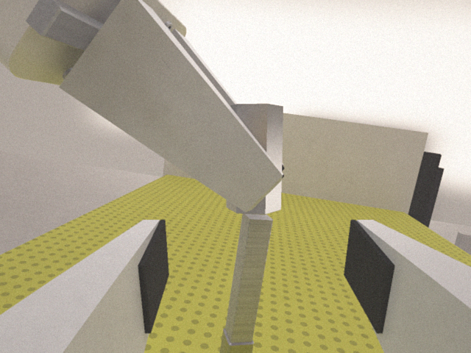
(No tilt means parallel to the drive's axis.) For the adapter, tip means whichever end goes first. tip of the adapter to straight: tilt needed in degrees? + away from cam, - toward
+2.8°
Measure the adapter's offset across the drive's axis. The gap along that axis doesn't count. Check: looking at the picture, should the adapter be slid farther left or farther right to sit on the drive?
Farther right
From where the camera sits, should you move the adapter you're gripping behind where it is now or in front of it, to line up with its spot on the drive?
Behind
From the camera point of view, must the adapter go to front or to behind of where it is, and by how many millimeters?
To behind, 4 mm
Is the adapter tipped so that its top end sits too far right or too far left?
left
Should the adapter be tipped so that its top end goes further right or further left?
right
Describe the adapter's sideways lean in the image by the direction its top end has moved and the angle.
Left, 8.0°
